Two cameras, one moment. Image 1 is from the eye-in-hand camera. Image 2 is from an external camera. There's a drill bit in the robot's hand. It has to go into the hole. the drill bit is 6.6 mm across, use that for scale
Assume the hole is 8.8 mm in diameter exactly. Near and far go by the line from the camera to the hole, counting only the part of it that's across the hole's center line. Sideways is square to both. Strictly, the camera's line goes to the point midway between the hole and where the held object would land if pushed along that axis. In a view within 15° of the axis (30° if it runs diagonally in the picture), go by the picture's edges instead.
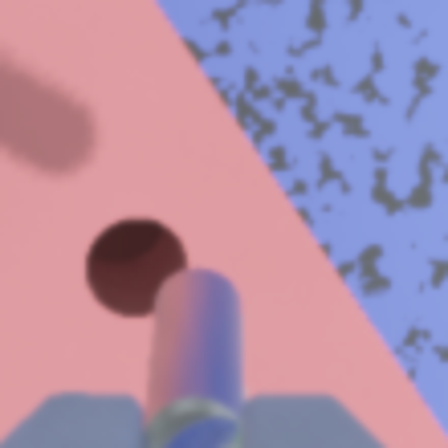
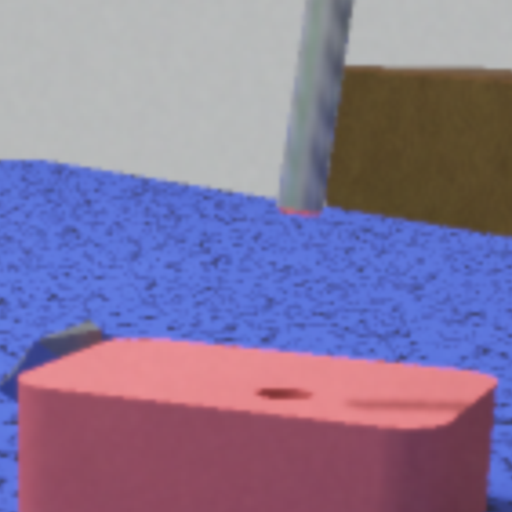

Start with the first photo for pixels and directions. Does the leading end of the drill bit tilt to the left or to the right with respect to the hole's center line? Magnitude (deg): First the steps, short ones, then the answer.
Leading end at [198, 308]
30 mm back along its center line: [194, 434]
If it were straight, that would be at [253, 433]
The difference has a component of 54.5 px to the left
At about 15.76 px/mm, that's 54.5 / 15.76 = 3.5 mm
Its tail end leans asin(3.5 / 30) = 7° that way, so its leading end points to the right
Answer: Right, 7°

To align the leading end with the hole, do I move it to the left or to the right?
Left

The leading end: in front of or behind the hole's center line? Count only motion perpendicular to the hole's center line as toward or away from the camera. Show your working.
The first photo: leading end at [198, 308], hole at [136, 267]
The second photo: leading end at [298, 214], hole at [284, 394]
Let g be the gap along the axis, d the offset away from the first photo's camera, and s the offset to the right in the first photo
s ≈ 3.3 mm
In the first photo it looks 4.4 mm out along the axis: 0.27 g + 0.96 d - 0.03 s = 4.4
In the second photo it looks 25.5 mm out along the axis: 0.98 g + 0.1 d - 0.18 s = 25.5
Solving: g = 26.9 mm, d = -2.9 mm
Answer: In front

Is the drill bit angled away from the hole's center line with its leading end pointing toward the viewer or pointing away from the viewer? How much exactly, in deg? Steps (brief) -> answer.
If it were straight, the drill bit would be seen about 17° from end-on
It's seen about 15° from end-on
Its tail end leans 17 - 15 = 2° toward the viewer, so its leading end points away from the viewer
Answer: Away, 2°
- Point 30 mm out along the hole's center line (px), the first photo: [174, 370]
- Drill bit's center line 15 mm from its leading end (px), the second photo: [314, 106]
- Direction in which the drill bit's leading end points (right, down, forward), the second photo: [-0.13, 0.96, 0.23]
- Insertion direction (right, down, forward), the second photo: [-0.03, 0.95, 0.30]
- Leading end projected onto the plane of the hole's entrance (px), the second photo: [289, 400]
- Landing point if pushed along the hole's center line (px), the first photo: [161, 223]

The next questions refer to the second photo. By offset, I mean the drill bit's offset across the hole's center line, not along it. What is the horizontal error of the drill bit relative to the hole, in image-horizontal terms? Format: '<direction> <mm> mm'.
right 0.7 mm

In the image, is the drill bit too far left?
No

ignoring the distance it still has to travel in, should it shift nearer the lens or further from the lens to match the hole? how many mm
further from the lens, 4.3 mm

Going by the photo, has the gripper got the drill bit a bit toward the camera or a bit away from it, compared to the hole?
A bit toward the camera, 4.3 mm.
